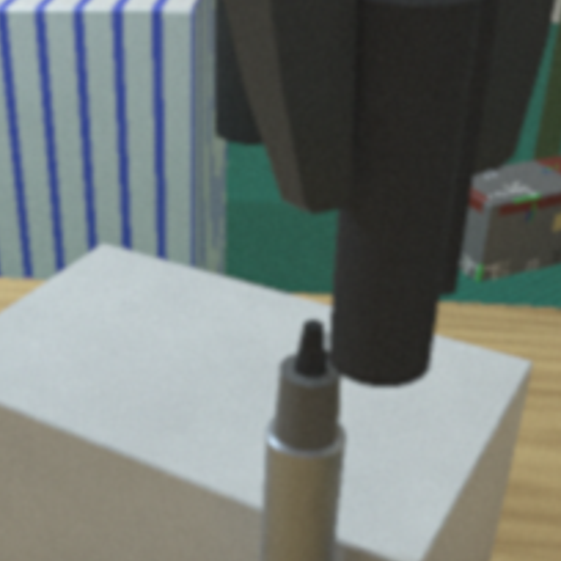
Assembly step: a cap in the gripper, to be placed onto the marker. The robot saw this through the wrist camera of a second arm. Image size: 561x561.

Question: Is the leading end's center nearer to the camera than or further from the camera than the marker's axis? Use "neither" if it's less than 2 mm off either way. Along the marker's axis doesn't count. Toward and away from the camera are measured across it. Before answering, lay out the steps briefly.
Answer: Leading end at (378,360), marker at (313,324)
Gap along the axis ≈ 0.3 mm
Pushed straight on, it lands at (378,361)
Its miss has a component of 30.7 px nearer to the camera
Scale that way ≈ 3.59 px/mm
Offset = 30.7 / 3.59 = 8.6 mm
Final answer: nearer
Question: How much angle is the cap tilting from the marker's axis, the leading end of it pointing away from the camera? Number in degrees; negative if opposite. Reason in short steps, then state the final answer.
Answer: If it were straight, the cap would be seen about 57° from end-on
It's seen about 56° from end-on
Its top leans 57 - 56 = 1° nearer to the camera, so its leading end points further from the camera
Final answer: 1
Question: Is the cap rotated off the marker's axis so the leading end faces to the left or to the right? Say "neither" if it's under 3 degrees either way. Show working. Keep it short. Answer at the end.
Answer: Leading end at (378,360)
30 mm back along its center line: (398,164)
If it were straight, that would be at (401,163)
The difference has a component of 2.7 px to the left
At about 8.16 px/mm, that's 2.7 / 8.16 = 0.3 mm
Its top leans asin(0.3 / 30) = 1° that way, so its leading end points to the right
Final answer: neither
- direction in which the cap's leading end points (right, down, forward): [0.05, 0.85, 0.52]
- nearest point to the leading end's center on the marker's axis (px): (313,323)
